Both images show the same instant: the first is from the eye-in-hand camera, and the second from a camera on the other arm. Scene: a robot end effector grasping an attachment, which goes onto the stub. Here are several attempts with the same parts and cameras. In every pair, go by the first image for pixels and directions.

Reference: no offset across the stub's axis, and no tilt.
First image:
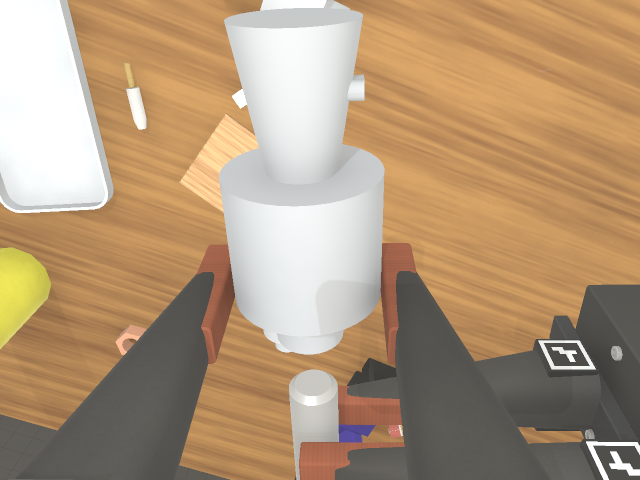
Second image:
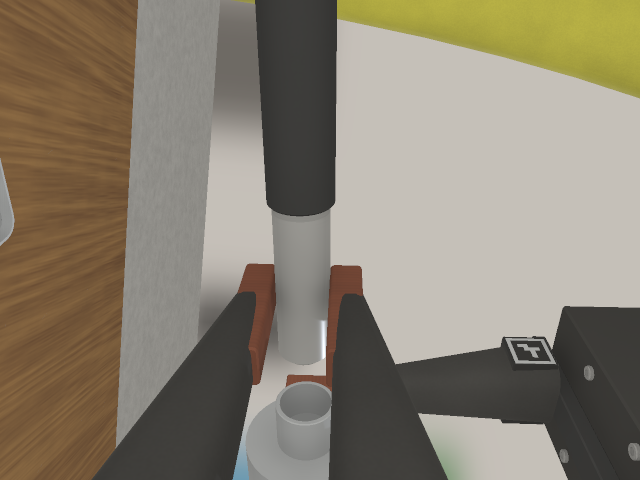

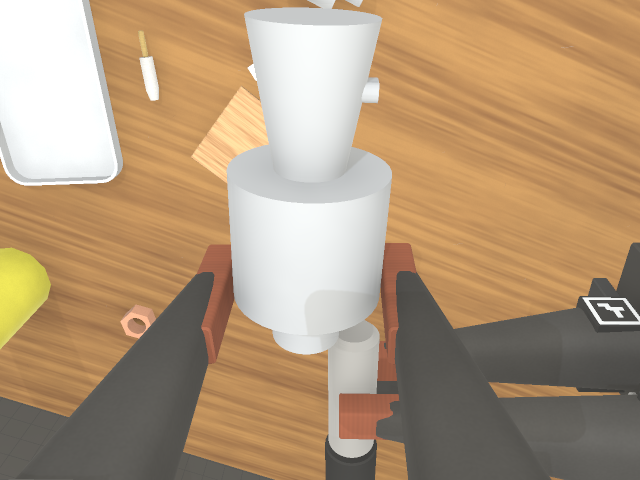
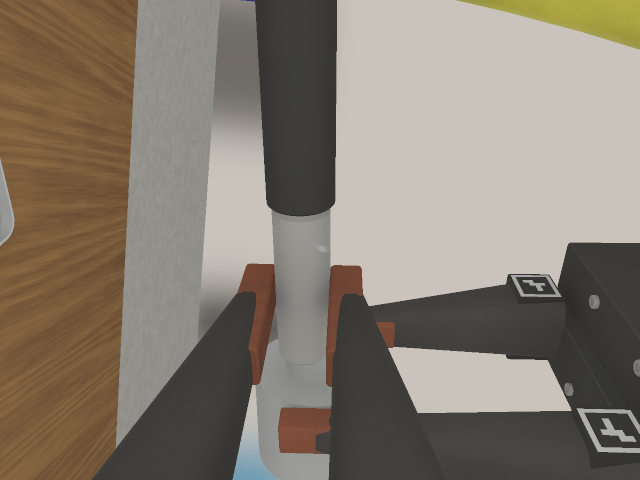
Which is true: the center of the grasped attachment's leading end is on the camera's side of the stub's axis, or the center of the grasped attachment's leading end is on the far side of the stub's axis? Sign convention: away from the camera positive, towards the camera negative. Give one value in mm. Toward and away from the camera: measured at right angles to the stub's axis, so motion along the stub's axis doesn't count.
-2.2
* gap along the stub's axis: 0.6 mm

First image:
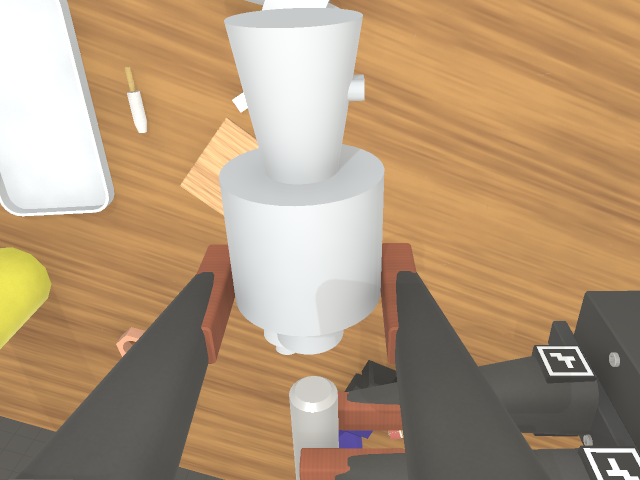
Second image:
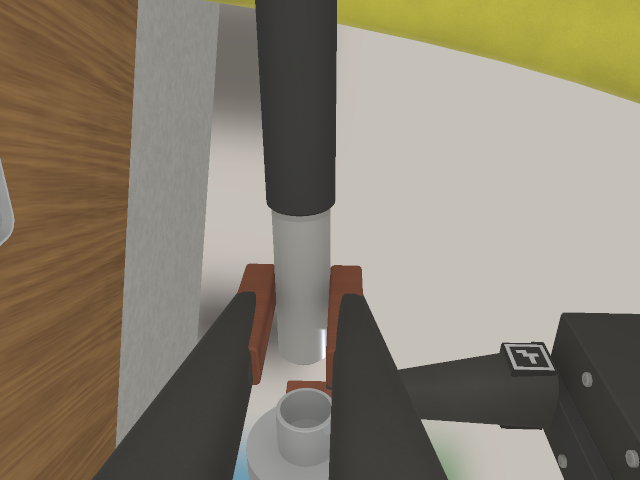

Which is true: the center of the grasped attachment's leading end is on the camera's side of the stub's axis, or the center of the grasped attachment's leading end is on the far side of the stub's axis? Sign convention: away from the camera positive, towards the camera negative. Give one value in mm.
0.0
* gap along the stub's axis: 23.5 mm
